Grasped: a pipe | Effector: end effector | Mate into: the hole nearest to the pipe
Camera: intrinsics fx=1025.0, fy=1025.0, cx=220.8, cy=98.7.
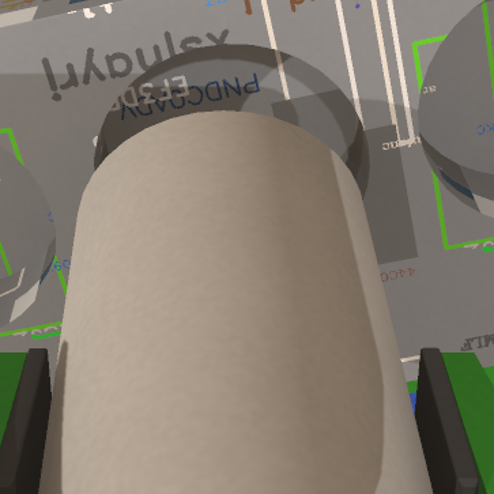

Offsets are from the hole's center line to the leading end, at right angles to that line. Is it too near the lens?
No

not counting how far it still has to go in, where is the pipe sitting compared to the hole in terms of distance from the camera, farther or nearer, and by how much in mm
farther, 2 mm

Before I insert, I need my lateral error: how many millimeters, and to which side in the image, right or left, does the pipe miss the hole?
1 mm, left

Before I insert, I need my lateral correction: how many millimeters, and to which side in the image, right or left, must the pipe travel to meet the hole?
1 mm, right

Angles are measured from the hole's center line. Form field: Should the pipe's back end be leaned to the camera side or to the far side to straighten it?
The back end should be leaned 7° to the camera side.

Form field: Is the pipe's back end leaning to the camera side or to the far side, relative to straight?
The back end leans 7° to the far side.
